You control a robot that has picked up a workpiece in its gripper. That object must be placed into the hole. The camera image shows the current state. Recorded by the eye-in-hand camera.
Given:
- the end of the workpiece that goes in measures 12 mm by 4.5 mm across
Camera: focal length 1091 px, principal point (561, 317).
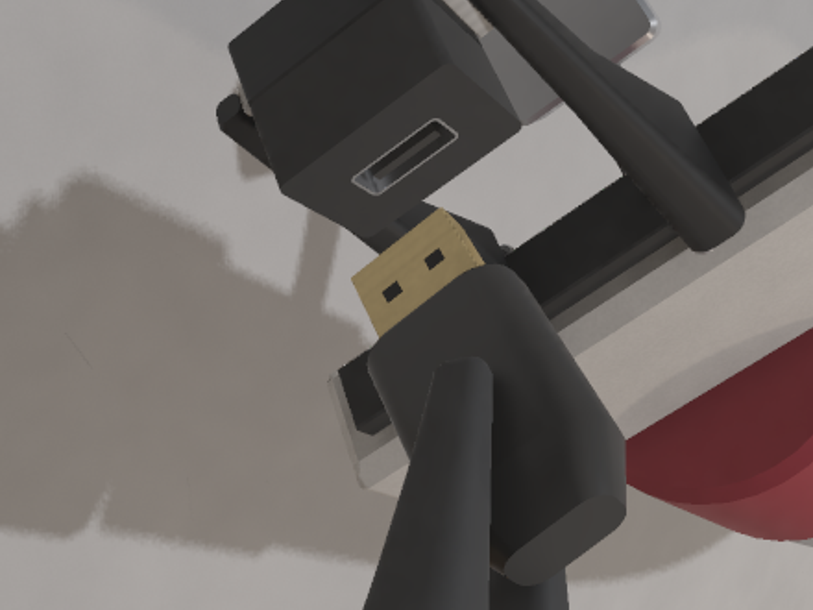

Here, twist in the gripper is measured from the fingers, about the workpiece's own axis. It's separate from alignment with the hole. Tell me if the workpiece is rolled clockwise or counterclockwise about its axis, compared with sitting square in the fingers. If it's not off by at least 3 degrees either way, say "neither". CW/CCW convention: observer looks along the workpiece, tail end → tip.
counterclockwise
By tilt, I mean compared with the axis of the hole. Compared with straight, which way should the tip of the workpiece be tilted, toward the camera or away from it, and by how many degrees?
Toward the camera, 15°
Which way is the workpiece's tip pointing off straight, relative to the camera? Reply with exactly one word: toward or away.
away
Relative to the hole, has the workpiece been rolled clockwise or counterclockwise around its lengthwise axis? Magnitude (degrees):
clockwise, 6 degrees
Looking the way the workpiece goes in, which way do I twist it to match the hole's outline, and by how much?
Counterclockwise, 6°
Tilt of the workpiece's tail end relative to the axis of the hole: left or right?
right
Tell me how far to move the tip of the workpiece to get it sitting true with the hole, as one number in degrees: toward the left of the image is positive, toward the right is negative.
-4°
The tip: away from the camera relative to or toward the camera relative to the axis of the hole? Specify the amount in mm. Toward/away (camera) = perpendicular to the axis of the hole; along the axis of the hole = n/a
toward, 10 mm
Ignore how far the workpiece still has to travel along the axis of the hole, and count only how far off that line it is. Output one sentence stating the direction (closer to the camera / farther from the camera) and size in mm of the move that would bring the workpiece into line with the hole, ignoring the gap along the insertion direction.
Move it 10 mm farther from the camera.
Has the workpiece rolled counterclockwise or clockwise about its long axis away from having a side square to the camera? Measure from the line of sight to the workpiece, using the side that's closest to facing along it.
counterclockwise
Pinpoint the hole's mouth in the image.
(405, 157)
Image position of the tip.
(406, 252)
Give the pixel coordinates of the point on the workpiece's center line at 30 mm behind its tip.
(522, 463)
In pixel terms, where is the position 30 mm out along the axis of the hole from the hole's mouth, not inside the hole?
(497, 367)
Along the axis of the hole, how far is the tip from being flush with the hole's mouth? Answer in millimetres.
18 mm
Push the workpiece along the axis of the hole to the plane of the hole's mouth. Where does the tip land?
(351, 121)
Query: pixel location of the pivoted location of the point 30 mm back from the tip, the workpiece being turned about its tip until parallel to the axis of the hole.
(515, 511)
